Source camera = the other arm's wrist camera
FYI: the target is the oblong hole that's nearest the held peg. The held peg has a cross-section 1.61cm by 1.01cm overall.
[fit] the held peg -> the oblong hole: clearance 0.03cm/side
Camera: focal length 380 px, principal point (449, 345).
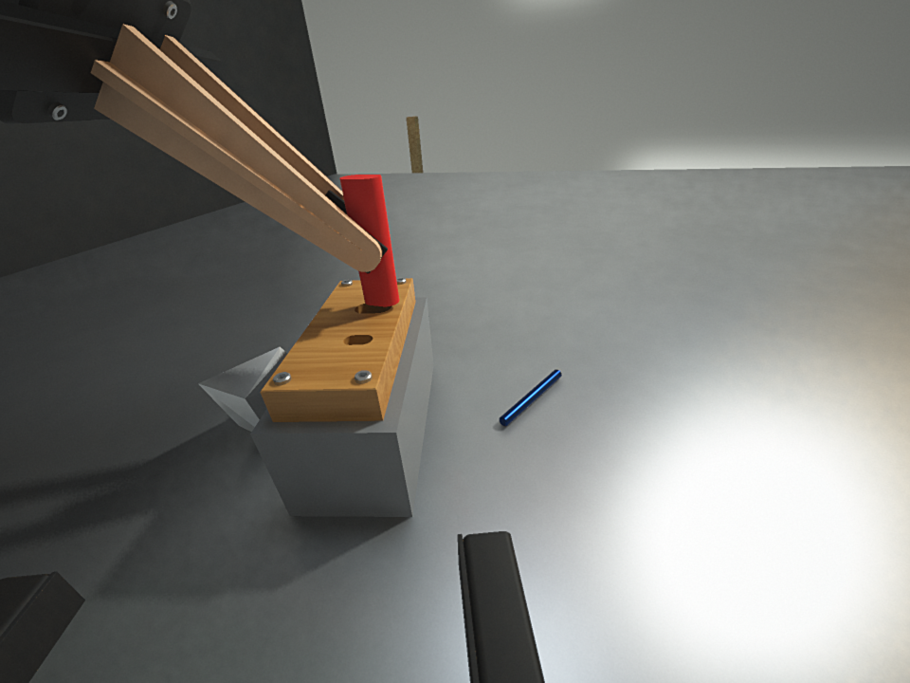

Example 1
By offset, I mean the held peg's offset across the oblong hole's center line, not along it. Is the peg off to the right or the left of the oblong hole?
It's off to the right.

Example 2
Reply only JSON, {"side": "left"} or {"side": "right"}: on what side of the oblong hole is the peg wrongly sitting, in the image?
{"side": "right"}

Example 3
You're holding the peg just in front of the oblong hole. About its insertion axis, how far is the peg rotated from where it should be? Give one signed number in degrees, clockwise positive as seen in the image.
+16°

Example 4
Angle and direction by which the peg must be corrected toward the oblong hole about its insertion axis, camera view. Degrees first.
16° counterclockwise

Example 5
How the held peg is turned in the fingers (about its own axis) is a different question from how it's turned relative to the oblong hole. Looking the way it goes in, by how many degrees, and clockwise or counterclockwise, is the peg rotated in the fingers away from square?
It's rotated 22° clockwise away from square.
